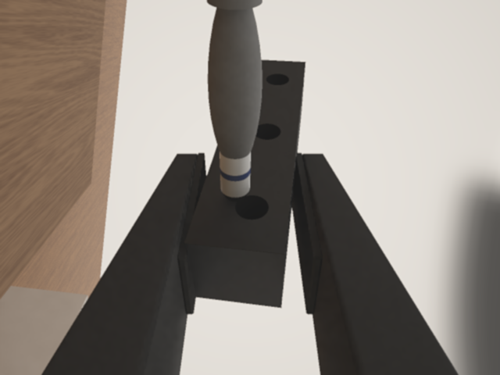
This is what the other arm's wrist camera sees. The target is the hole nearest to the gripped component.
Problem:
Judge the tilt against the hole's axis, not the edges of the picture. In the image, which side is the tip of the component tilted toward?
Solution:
Left

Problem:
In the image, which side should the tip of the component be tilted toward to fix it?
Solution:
Right

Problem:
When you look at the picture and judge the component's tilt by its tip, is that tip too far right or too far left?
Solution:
The tip is too far left.

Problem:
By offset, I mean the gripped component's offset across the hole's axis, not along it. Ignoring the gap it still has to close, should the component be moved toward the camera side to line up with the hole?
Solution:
Yes

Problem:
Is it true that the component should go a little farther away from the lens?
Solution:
No

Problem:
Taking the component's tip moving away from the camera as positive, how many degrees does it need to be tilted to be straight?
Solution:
2°

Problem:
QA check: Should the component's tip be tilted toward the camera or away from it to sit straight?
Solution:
The tip should be tilted 2° away from the camera.

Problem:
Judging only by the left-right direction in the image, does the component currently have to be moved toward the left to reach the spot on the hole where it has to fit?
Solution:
No

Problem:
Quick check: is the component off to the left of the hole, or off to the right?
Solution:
It's off to the left.
